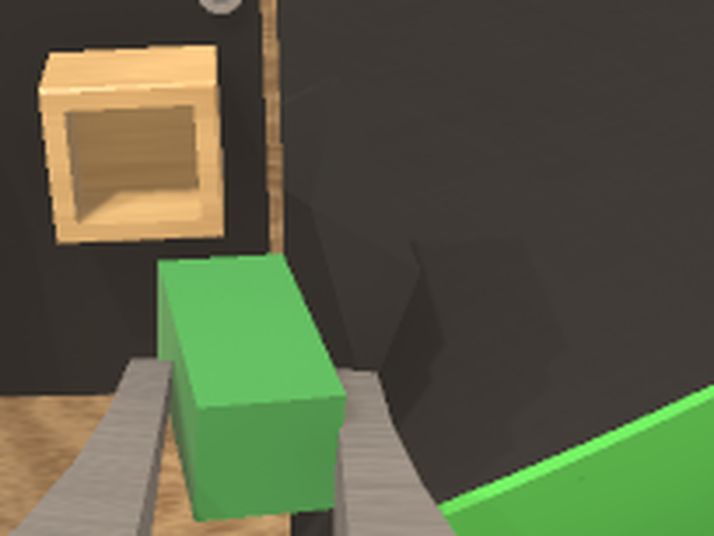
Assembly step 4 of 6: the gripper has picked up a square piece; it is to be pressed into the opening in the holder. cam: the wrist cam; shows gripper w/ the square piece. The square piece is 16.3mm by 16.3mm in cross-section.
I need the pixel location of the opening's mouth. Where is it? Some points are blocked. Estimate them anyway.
[133, 166]
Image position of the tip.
[219, 311]
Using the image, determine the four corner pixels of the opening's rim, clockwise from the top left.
[63, 111], [193, 104], [201, 219], [76, 224]
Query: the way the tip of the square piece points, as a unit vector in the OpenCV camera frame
[-0.16, -0.36, 0.92]
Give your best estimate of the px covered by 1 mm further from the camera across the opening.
6.7
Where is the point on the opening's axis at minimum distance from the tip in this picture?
[129, 201]
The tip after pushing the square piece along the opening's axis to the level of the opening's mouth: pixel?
[218, 272]
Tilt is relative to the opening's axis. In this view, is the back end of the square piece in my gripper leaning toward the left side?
No
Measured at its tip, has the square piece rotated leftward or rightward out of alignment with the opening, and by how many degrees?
Leftward, 9°
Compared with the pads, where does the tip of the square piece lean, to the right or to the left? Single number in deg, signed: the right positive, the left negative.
-13
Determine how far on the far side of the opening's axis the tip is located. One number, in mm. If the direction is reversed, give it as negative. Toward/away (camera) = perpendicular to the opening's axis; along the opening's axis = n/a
16
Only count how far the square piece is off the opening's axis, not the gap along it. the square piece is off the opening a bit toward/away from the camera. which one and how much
away, 16 mm
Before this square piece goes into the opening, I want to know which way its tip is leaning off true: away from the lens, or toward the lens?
Away from the lens
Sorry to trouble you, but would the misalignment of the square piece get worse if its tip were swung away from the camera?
Yes
